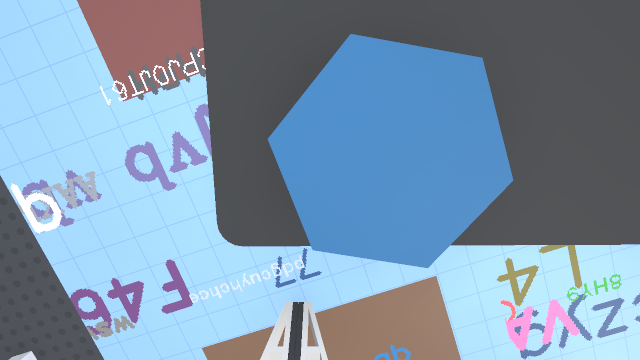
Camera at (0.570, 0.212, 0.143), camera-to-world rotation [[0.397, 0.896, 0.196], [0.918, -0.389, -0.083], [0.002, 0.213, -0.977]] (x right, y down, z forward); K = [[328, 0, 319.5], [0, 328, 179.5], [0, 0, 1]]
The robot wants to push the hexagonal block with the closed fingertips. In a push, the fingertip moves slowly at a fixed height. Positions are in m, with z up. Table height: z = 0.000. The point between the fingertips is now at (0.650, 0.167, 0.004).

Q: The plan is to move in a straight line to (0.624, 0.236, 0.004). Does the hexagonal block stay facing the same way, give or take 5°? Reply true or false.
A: false

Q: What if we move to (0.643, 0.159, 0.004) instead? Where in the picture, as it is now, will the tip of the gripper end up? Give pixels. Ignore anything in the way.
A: (276, 300)

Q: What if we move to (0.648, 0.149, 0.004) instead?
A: (262, 317)
